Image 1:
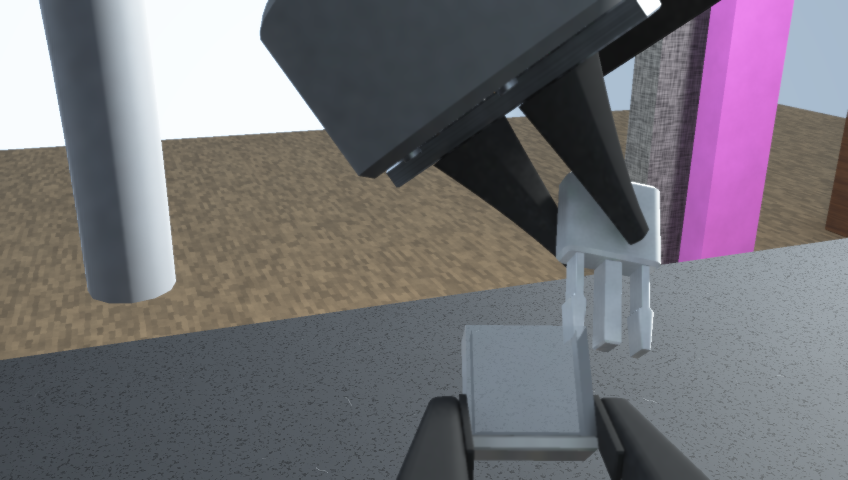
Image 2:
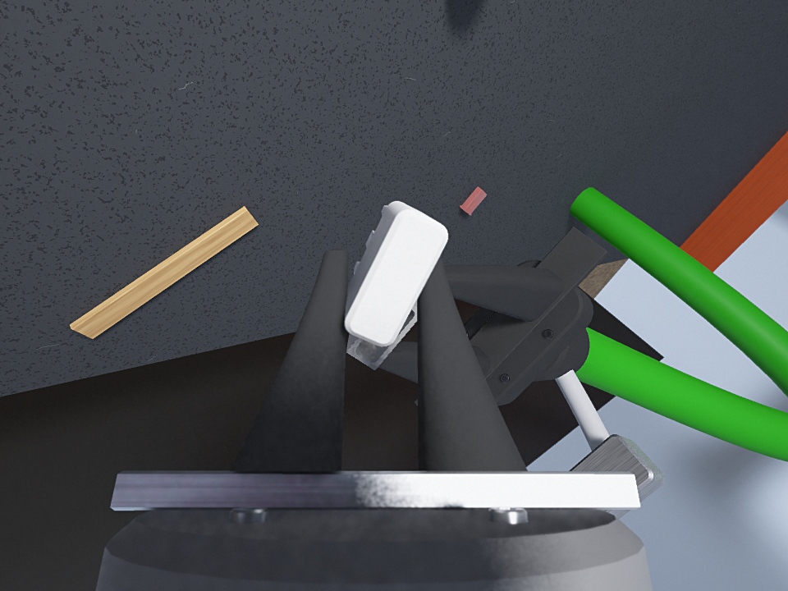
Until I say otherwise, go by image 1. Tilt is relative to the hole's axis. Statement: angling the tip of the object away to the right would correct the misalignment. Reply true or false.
true

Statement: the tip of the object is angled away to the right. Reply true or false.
false

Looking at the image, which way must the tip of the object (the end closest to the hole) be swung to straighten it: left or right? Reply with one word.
right

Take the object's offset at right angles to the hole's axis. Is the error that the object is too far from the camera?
Yes

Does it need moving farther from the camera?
No.

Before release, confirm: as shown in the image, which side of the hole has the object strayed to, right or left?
Right

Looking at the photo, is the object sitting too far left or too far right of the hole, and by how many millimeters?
Too far right, 18 mm
